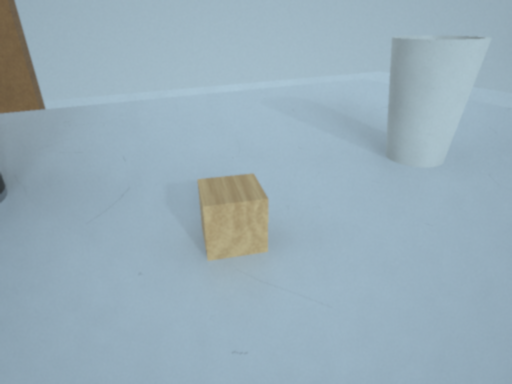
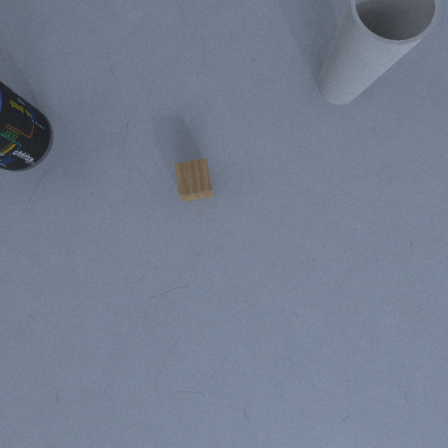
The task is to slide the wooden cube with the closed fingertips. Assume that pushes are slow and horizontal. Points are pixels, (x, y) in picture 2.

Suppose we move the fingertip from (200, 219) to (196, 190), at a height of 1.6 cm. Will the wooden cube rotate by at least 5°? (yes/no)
no
